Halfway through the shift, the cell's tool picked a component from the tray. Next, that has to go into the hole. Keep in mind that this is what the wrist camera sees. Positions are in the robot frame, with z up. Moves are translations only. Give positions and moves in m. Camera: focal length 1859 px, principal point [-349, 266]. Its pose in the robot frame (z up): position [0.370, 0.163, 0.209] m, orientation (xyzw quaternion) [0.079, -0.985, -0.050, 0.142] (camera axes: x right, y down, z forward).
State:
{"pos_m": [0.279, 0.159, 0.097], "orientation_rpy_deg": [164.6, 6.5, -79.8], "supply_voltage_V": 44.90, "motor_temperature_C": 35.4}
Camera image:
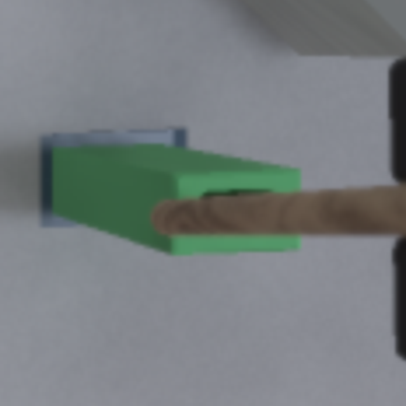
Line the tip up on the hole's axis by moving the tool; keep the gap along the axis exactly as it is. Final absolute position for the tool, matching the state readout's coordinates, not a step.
[0.272, 0.158, 0.098]
